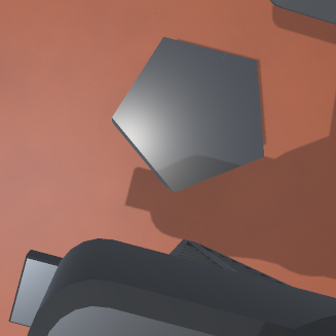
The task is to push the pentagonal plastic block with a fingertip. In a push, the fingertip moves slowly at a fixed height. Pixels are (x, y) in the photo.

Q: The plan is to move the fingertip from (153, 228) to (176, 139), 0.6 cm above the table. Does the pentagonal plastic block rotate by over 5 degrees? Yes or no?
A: No
